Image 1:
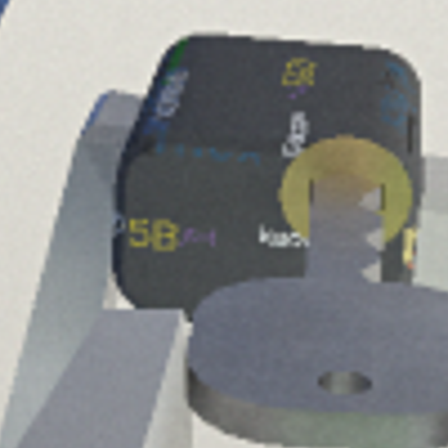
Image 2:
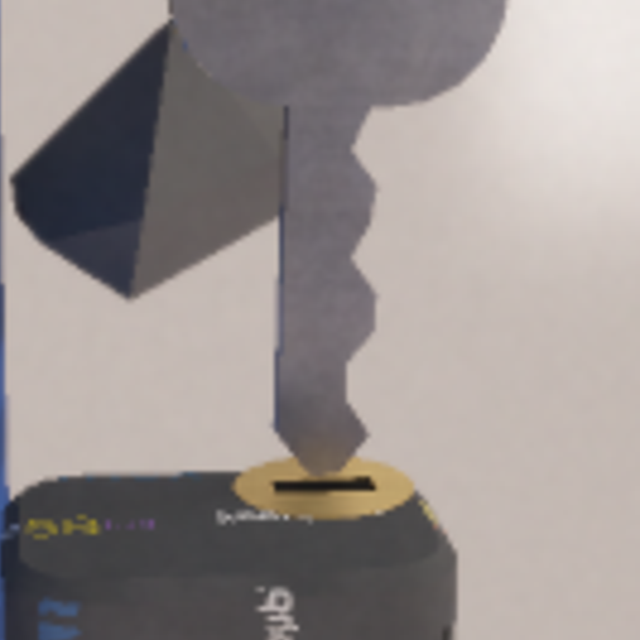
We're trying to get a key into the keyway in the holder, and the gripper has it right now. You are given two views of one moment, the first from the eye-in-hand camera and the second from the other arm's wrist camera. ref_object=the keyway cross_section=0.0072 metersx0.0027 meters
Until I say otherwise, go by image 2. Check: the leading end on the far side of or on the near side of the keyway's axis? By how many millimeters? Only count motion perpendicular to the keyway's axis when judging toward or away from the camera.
far side, 2 mm

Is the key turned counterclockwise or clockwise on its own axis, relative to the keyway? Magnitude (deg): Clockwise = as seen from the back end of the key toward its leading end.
counterclockwise, 1°

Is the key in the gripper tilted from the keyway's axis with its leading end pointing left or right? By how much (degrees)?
left, 2°

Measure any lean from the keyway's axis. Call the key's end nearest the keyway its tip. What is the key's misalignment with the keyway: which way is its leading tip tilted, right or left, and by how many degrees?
Left, 2 degrees

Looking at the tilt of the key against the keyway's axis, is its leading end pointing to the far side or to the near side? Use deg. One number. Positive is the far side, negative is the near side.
-3

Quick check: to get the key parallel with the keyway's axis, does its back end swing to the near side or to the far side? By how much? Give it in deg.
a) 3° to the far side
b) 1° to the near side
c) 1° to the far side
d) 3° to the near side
d

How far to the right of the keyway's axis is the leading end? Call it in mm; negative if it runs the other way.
0

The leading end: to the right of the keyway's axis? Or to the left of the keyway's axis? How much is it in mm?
0 mm
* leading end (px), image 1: (346, 184)
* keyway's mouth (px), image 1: (346, 196)
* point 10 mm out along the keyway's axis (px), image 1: (341, 239)
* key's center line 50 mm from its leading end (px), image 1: (343, 426)
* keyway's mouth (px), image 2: (324, 486)
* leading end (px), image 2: (320, 470)
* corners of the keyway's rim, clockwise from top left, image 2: (271, 481), (371, 477), (377, 490), (276, 495)
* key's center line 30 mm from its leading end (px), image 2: (335, 59)
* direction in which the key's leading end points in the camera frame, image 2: [-0.03, 1.00, -0.02]
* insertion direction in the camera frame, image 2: [0.00, 1.00, 0.03]
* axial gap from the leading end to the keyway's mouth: 1 mm
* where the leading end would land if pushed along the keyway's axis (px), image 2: (320, 478)
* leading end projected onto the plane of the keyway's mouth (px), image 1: (347, 181)

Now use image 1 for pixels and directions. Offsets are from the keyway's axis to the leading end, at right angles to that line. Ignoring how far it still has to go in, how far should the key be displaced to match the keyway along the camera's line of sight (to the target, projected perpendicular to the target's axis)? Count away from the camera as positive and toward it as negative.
+2 mm
